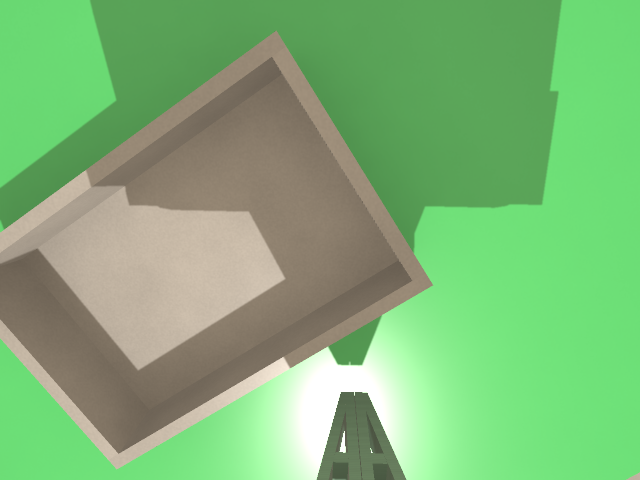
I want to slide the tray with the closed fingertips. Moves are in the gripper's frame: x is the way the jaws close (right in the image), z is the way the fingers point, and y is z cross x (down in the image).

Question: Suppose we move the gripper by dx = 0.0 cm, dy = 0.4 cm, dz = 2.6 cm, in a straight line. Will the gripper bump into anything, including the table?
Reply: Yes

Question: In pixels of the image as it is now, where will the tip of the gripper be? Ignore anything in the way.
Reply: [349, 357]
